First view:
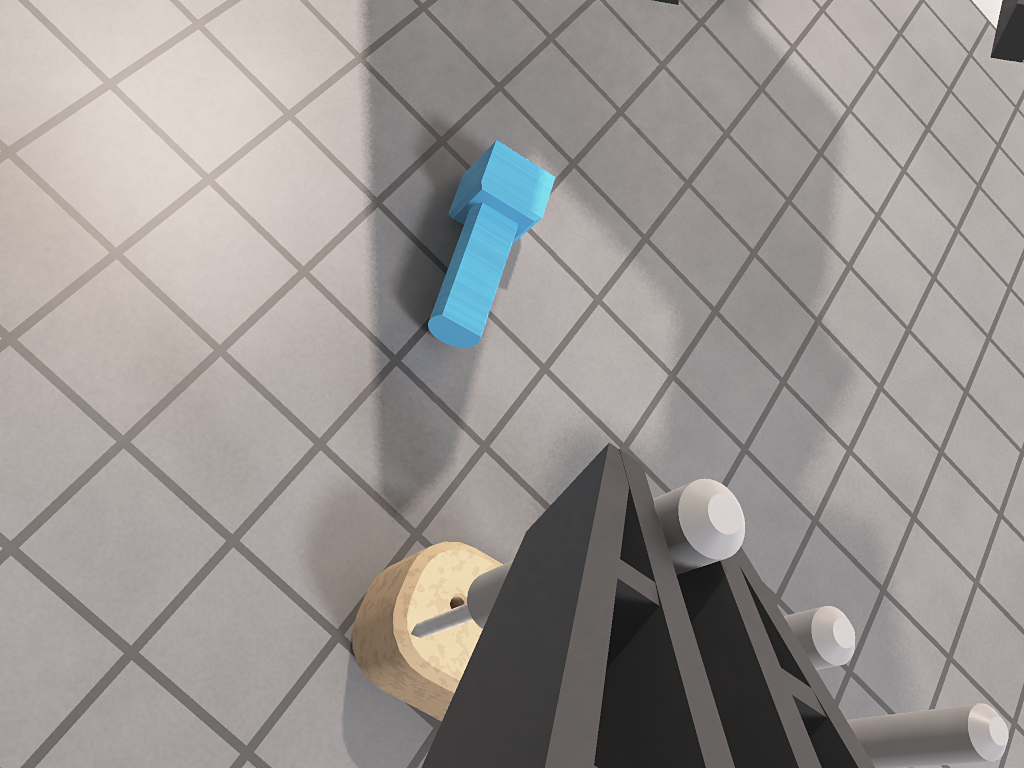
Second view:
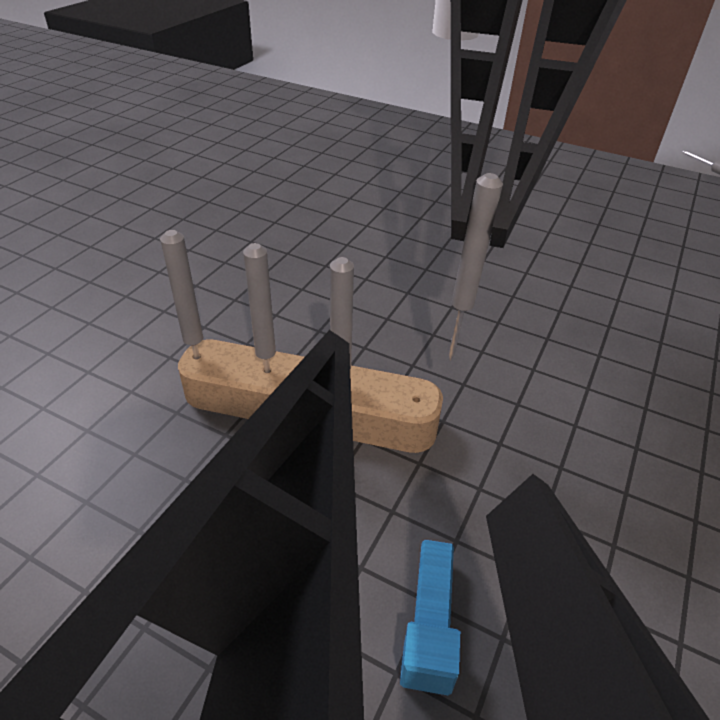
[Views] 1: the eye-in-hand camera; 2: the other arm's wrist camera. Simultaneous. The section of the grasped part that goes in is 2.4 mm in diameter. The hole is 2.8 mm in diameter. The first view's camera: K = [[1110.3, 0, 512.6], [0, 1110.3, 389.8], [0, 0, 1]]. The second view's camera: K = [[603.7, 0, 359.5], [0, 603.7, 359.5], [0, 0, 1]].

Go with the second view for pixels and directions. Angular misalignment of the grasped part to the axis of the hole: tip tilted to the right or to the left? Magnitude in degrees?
2° left

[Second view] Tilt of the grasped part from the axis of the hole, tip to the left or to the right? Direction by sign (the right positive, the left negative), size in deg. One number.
-2

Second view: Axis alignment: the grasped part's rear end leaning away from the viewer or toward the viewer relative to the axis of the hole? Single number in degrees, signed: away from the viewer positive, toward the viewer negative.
+1

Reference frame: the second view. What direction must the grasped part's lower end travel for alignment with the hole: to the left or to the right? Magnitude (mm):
10.4 mm left

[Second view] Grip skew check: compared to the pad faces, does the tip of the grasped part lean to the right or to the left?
left

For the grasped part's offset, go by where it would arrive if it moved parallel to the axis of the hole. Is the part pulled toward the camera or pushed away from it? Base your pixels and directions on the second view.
pushed
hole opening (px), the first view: (458, 604)
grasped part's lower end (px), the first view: (411, 633)
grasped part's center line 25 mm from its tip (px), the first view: (485, 605)
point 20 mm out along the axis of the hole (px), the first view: (518, 581)
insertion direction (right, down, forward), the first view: [-0.50, 0.33, 0.80]
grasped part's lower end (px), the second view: (450, 360)
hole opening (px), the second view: (416, 398)
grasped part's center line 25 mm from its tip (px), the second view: (461, 309)
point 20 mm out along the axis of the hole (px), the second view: (421, 361)
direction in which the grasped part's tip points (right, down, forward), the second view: [-0.06, 0.74, 0.67]
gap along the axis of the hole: 11.7 mm
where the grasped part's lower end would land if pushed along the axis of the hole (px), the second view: (446, 381)
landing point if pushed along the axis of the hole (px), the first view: (381, 645)

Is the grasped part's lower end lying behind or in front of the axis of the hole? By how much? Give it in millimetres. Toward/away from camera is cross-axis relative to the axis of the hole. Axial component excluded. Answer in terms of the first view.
15.9 mm in front

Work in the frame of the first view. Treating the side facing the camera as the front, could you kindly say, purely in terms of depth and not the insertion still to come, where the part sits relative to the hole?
In front of it
